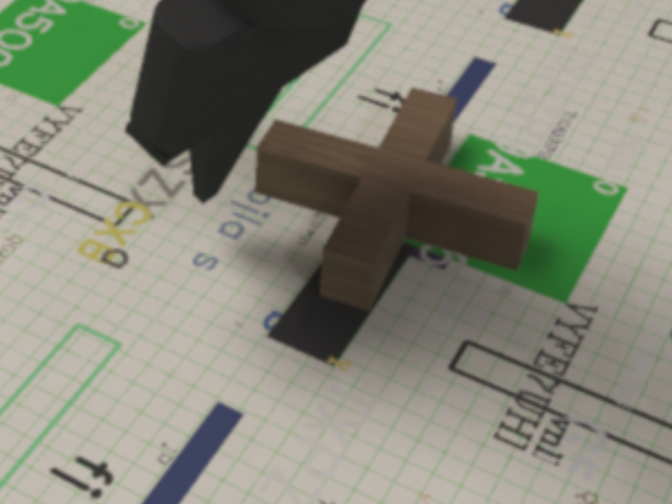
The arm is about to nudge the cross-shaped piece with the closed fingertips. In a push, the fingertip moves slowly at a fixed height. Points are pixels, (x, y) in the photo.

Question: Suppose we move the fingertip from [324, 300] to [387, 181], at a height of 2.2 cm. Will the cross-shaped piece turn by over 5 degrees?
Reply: No.
